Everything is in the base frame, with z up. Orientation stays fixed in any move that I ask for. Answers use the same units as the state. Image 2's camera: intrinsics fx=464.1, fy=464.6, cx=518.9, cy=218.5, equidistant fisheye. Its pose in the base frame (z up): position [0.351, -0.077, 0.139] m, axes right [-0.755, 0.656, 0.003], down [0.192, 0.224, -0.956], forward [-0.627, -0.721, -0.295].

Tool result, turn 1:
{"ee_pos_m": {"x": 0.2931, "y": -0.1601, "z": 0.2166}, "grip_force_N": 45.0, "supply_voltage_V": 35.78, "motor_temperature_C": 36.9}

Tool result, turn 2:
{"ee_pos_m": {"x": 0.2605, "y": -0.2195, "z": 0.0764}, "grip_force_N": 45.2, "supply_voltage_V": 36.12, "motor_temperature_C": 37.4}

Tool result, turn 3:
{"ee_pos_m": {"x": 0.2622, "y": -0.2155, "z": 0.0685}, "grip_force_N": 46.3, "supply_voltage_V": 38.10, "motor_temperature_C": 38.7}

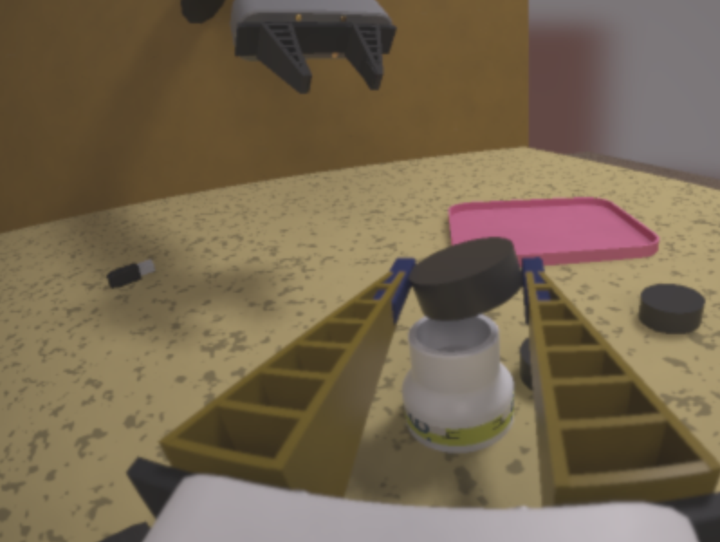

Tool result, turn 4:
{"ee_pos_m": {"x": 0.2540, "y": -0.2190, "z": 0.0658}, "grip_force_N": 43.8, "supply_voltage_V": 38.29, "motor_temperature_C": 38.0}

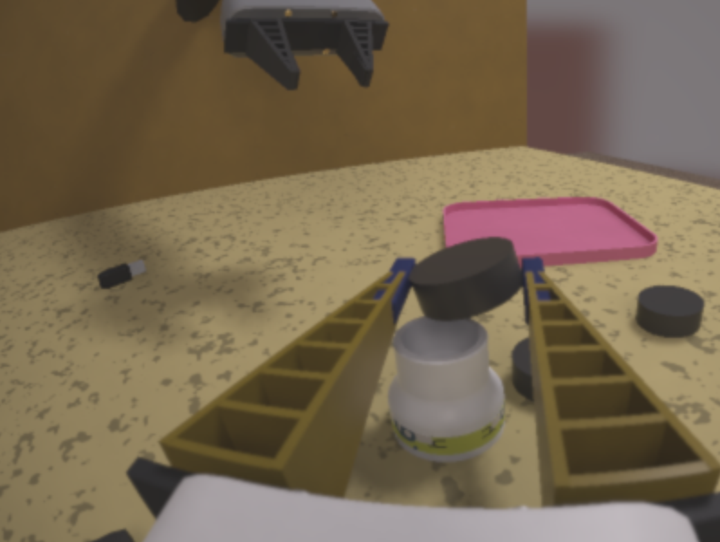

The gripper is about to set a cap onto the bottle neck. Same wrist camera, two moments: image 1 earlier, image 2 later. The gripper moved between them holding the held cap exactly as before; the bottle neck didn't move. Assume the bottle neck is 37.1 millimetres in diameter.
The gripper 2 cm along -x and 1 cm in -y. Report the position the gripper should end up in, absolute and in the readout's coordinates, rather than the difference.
{"x": 0.2340, "y": -0.2290, "z": 0.0658}
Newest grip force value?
43.8 N
